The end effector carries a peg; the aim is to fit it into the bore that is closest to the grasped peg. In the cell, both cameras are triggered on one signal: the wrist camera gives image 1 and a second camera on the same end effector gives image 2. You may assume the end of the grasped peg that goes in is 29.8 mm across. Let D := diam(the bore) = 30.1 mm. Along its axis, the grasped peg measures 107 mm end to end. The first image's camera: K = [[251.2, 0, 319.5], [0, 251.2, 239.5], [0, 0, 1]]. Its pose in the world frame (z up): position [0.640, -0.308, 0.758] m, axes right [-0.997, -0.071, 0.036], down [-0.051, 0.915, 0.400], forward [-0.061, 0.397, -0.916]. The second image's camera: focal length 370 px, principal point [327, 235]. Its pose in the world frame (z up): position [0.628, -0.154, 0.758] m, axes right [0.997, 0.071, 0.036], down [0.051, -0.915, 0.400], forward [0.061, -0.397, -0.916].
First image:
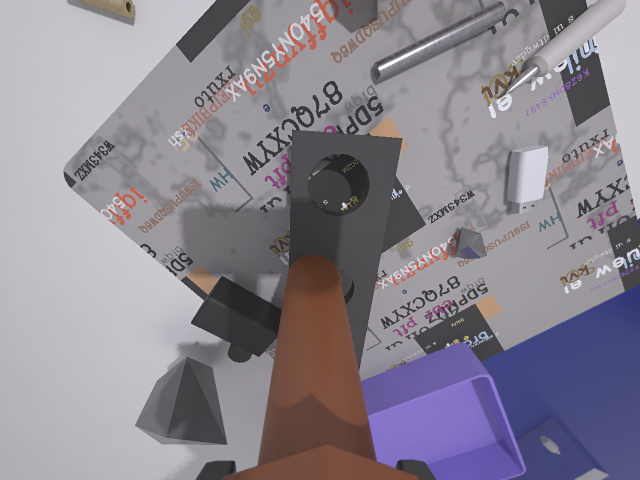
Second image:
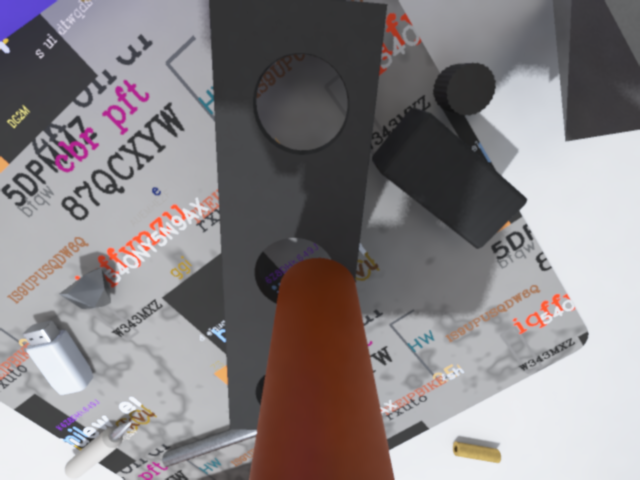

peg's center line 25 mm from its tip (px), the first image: [314, 306]
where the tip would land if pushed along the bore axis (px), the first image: [313, 278]

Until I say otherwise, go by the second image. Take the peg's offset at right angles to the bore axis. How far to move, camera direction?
7.4 mm toward the camera.

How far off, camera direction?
7.4 mm too far from the camera.

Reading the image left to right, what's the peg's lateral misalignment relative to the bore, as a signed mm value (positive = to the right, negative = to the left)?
+9.0 mm

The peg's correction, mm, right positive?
-9.0 mm
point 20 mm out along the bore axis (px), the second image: [291, 304]
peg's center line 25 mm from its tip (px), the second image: [318, 333]
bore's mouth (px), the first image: [328, 289]
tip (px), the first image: [313, 278]

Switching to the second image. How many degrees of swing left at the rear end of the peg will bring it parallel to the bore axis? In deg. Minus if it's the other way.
0
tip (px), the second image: [317, 292]
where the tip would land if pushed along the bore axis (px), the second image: [317, 291]
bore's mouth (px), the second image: [294, 274]
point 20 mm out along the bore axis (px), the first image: [331, 312]

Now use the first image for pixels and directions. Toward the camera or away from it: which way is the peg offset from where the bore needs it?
Toward

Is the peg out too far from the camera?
No

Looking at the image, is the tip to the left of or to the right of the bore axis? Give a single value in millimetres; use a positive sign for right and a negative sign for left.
-8.2
